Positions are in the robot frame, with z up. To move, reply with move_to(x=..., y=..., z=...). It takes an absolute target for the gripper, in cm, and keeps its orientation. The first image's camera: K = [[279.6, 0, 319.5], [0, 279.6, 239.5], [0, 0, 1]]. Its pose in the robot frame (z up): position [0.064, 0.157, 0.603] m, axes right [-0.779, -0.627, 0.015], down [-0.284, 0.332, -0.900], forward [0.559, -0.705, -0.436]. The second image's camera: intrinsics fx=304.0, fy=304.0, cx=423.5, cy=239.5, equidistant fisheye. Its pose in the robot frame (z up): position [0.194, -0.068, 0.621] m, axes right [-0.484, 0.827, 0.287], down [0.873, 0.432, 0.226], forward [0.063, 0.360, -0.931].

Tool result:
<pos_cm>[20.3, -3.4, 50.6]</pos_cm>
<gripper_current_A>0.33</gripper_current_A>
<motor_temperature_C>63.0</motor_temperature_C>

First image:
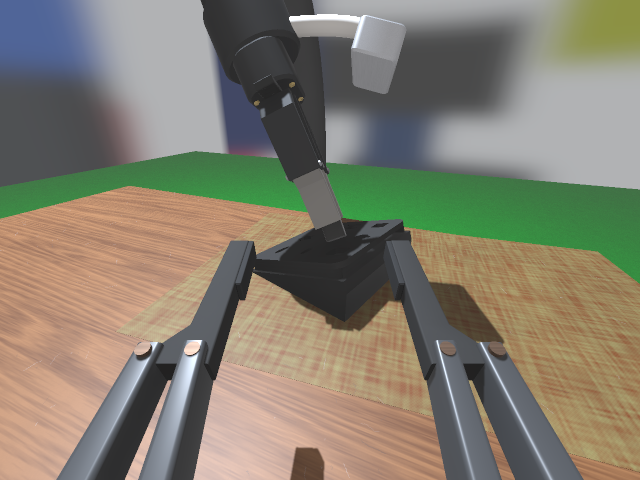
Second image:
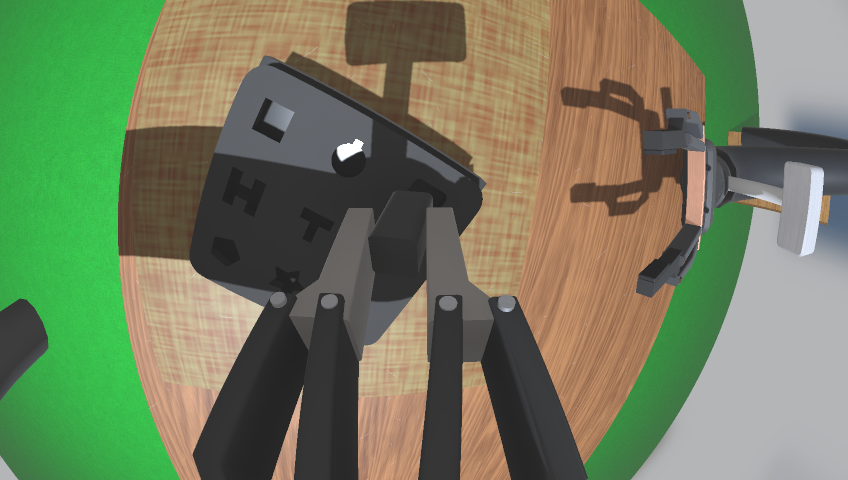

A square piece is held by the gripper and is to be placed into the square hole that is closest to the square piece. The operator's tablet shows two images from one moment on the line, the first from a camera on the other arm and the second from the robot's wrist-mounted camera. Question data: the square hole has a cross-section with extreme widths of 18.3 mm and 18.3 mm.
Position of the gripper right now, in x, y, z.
[20.3, -3.4, 50.6]

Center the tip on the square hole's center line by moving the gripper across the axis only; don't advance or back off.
move_to(x=20.1, y=-2.9, z=50.7)
